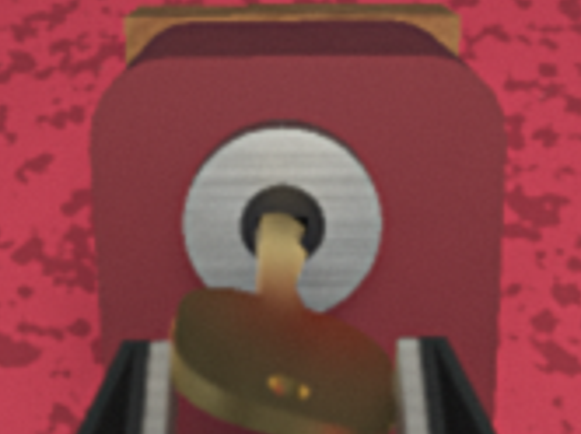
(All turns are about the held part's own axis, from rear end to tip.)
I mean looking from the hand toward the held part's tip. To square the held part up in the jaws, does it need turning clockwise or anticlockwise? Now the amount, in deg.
anticlockwise, 19°
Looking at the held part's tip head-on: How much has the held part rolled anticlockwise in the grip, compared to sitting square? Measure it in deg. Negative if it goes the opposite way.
+19
